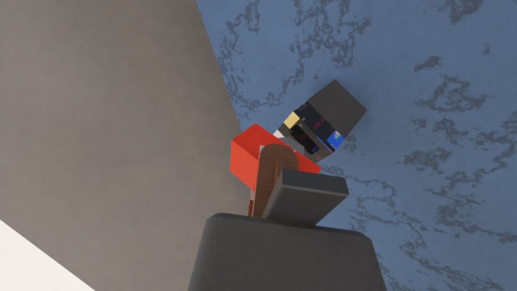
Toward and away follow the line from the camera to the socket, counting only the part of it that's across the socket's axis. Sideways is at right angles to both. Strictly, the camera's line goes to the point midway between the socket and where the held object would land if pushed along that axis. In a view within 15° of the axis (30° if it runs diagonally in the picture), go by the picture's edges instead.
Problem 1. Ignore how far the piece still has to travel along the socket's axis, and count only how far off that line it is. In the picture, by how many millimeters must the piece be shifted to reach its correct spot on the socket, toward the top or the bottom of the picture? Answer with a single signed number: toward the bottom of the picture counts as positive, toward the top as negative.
+2.2 mm

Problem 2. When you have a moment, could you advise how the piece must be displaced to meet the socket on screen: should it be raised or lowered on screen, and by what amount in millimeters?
Lowered, 2.2 mm

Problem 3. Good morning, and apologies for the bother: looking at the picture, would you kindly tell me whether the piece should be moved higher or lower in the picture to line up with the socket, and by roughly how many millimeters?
Lower, by 2.2 mm

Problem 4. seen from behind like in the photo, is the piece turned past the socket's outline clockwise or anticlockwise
anticlockwise

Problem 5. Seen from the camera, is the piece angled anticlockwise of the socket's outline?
Yes

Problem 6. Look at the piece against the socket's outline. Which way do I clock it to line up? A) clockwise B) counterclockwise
A
